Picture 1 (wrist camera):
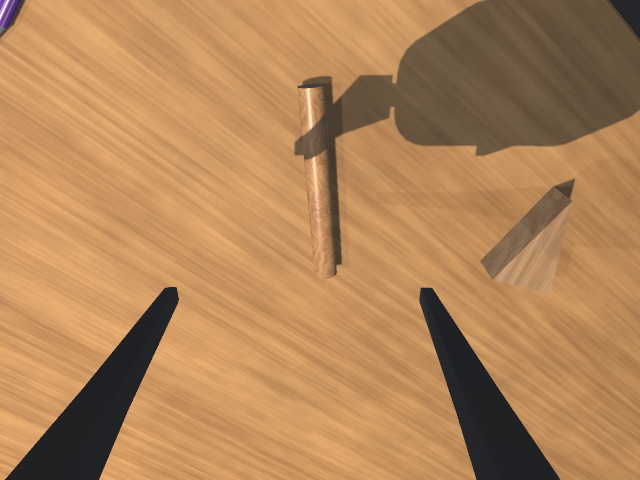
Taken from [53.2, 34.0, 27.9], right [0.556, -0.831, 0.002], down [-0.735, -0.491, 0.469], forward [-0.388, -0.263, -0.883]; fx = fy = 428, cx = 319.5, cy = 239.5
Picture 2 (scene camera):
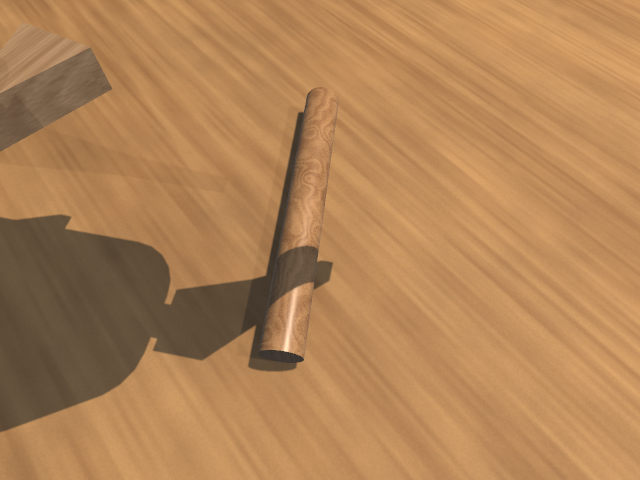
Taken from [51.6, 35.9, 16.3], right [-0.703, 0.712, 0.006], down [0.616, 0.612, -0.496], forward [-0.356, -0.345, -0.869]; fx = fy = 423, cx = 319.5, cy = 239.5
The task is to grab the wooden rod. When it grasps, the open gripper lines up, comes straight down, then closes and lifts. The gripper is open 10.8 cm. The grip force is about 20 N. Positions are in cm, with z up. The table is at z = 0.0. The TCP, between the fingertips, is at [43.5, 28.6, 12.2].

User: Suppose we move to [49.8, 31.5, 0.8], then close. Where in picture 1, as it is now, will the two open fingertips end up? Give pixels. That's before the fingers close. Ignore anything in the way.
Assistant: [233, 91] and [411, 91]

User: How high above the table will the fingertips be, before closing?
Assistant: 0.8 cm

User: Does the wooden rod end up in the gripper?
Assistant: Yes

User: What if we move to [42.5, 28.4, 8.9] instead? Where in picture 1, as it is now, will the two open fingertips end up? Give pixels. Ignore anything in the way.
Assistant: [192, 271] and [398, 271]

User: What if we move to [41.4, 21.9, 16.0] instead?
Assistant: [275, 450] and [527, 450]
